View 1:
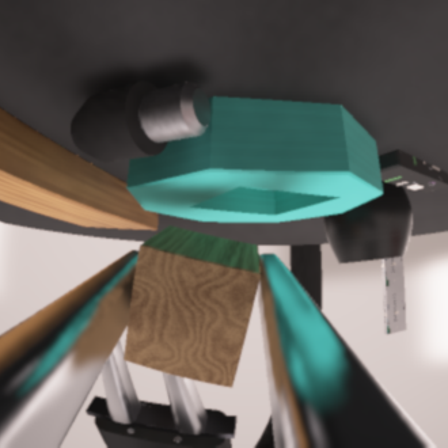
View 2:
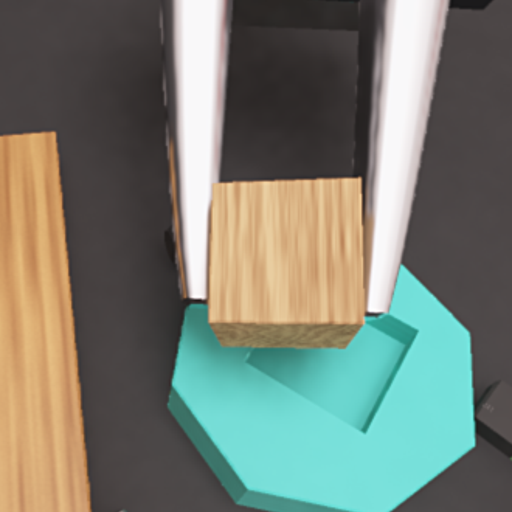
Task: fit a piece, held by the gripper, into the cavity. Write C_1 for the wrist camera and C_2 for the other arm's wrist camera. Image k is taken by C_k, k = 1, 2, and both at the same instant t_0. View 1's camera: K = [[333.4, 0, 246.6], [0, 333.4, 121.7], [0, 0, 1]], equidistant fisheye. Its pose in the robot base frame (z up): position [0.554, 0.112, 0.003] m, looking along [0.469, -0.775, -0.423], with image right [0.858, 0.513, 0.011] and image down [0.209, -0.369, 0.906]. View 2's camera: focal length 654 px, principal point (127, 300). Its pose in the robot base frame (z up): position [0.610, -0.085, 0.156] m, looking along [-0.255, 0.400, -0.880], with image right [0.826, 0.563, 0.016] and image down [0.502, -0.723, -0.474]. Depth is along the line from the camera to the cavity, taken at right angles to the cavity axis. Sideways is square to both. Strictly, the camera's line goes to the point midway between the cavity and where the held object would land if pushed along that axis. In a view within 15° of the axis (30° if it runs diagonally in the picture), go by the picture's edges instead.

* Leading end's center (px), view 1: (207, 245)
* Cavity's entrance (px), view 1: (262, 203)
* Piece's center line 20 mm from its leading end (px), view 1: (195, 302)
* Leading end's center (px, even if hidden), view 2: (282, 289)
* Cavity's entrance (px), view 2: (332, 345)
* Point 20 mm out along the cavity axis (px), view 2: (354, 314)
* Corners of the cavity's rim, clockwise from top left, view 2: (303, 267), (419, 330), (365, 434), (243, 360)
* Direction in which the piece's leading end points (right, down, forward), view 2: [0.22, 0.21, 0.95]
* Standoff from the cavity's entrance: 15.2 mm
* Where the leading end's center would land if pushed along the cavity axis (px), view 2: (271, 314)
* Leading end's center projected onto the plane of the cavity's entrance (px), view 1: (208, 198)
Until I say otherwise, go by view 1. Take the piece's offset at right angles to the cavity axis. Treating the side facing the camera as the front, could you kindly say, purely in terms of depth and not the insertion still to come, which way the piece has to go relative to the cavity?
Toward the back
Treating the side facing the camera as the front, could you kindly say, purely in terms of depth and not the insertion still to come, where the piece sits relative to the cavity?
In front of it
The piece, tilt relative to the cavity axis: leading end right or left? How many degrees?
Right, 12°
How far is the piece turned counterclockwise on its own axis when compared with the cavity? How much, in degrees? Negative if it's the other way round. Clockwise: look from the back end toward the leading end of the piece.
30
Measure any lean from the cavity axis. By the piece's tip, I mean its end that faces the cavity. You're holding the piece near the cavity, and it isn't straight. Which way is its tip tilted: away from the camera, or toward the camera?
toward
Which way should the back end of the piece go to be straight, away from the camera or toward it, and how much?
Toward the camera, 17 degrees.
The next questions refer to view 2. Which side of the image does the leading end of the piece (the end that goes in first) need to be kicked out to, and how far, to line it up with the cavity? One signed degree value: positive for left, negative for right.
3°
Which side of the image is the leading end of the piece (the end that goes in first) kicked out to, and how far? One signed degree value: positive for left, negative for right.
-3°
